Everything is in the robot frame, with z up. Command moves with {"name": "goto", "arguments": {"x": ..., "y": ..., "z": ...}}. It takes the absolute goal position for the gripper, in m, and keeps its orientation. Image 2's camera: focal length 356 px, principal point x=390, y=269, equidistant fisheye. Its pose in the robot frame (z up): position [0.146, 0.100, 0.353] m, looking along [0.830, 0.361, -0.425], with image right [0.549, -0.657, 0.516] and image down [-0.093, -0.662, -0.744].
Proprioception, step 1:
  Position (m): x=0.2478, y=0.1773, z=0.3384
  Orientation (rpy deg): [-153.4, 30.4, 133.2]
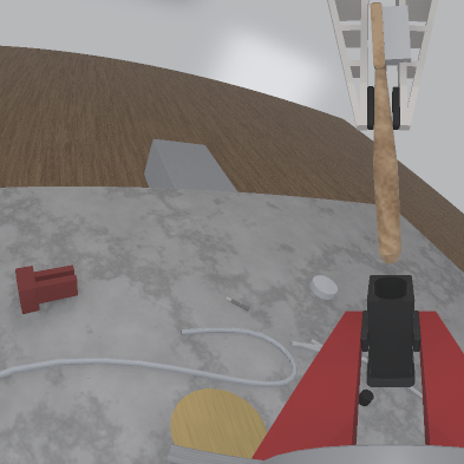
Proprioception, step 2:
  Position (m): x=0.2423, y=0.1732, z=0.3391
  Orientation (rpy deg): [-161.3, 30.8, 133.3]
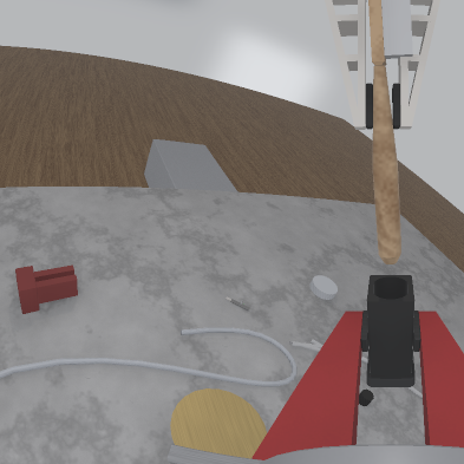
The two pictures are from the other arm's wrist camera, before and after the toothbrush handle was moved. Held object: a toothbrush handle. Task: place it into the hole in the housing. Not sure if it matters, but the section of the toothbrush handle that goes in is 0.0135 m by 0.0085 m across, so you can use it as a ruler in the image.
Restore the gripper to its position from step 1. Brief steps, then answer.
Now at x=0.2423, y=0.1732, z=0.3391
Move by x=0.0055, y=0.0041, z=-0.0007
x: 0.2423 + 0.0055 = 0.2478
y: 0.1732 + 0.0041 = 0.1773
z: 0.3391 - 0.0007 = 0.3384
=> {"name": "goto", "arguments": {"x": 0.2478, "y": 0.1773, "z": 0.3384}}

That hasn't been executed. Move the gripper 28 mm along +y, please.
{"name": "goto", "arguments": {"x": 0.2423, "y": 0.2012, "z": 0.3391}}
